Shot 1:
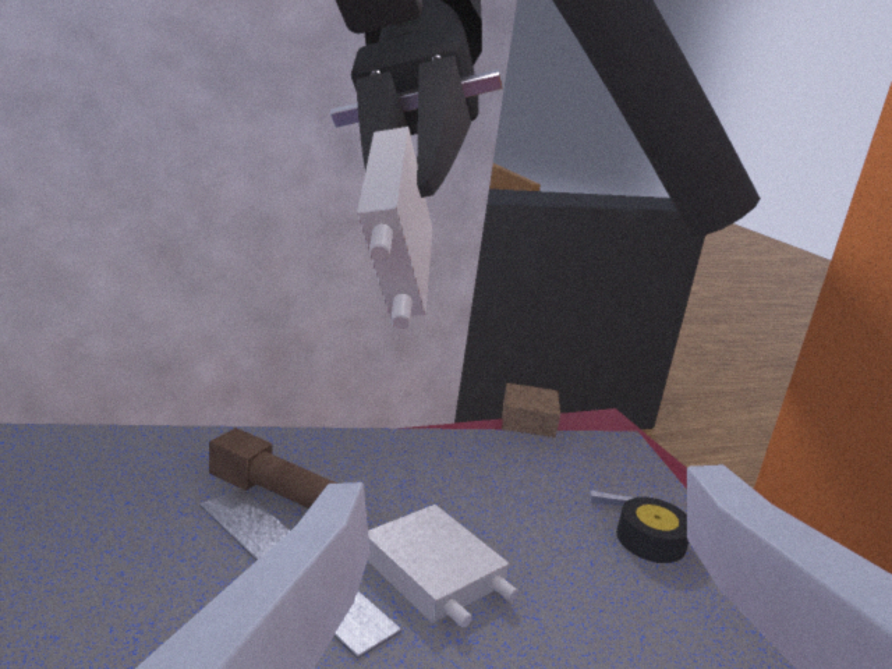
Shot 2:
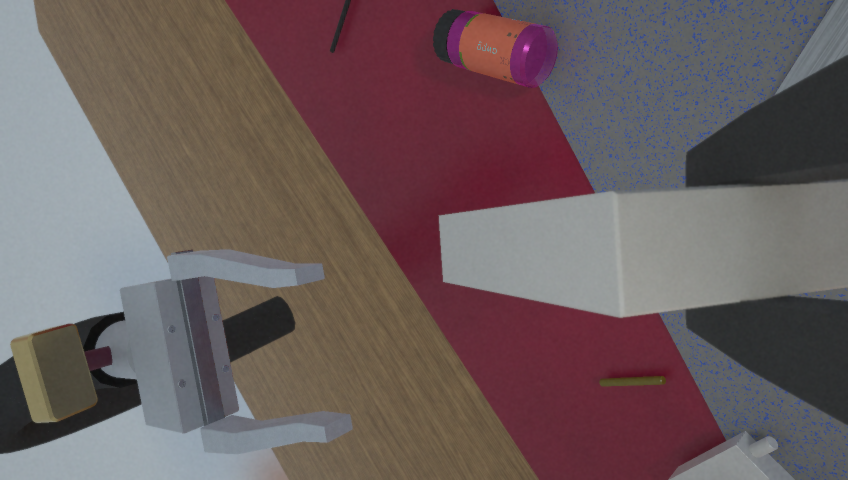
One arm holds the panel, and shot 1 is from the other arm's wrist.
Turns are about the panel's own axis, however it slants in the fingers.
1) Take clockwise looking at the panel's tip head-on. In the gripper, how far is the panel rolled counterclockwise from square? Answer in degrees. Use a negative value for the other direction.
-4
